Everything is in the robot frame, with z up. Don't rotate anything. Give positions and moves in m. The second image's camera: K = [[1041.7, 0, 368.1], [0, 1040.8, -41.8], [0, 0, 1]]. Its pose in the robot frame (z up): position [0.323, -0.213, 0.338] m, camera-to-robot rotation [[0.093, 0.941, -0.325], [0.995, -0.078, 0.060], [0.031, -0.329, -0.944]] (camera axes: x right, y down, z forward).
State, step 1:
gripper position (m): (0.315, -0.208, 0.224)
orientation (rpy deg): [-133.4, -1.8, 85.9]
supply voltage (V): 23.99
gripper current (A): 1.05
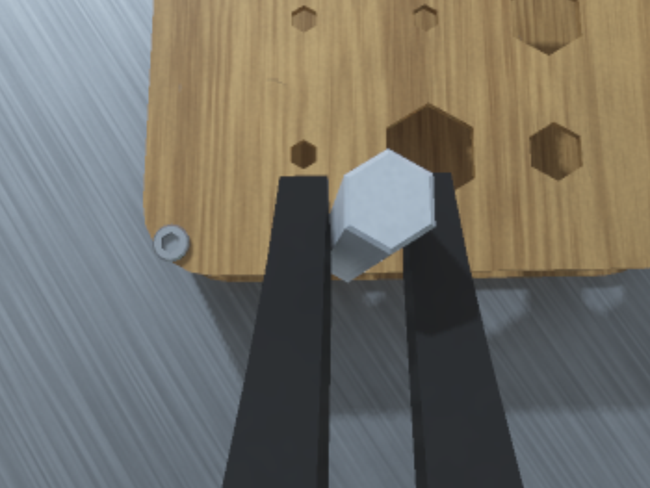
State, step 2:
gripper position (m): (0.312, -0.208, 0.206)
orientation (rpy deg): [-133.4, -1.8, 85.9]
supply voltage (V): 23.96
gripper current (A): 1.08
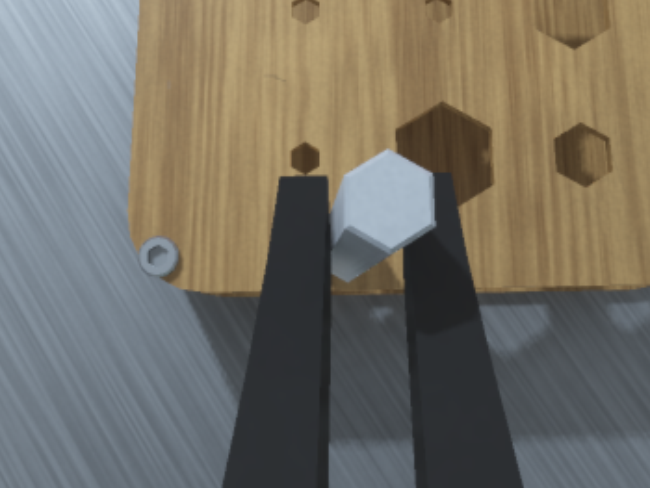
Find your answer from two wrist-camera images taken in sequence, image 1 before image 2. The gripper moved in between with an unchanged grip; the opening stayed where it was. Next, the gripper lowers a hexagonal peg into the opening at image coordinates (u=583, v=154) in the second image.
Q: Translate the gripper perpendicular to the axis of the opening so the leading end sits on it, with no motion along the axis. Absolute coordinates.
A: (0.300, -0.167, 0.206)
